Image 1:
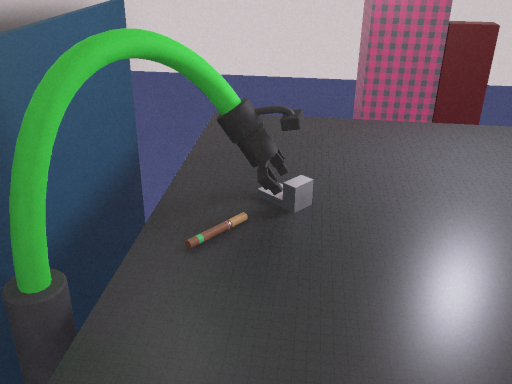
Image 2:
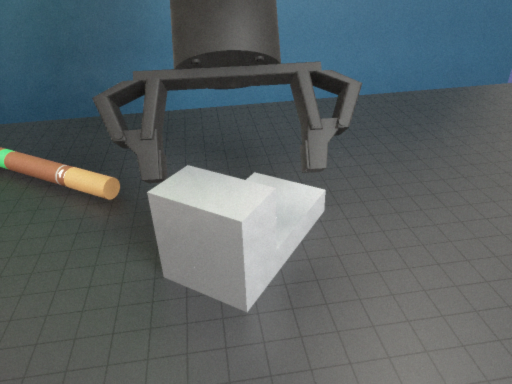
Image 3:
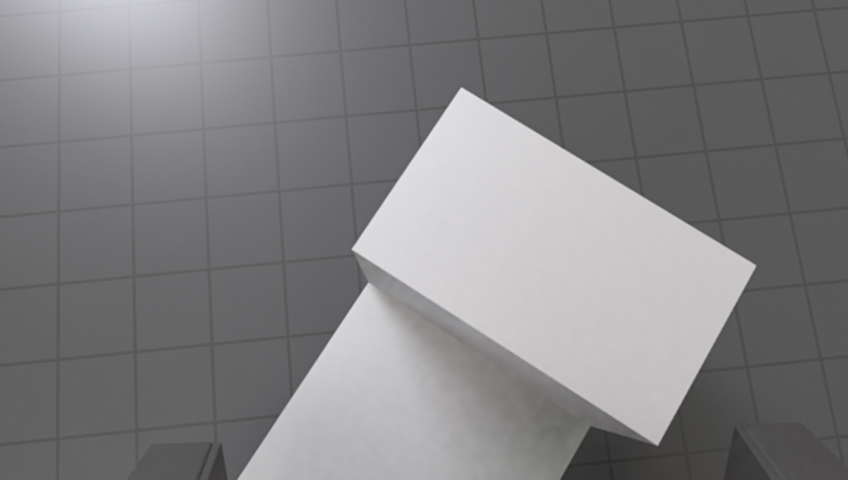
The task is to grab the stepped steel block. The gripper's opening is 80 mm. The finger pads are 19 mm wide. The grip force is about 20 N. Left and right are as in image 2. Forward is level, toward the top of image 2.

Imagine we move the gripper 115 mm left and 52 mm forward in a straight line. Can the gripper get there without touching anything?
Yes
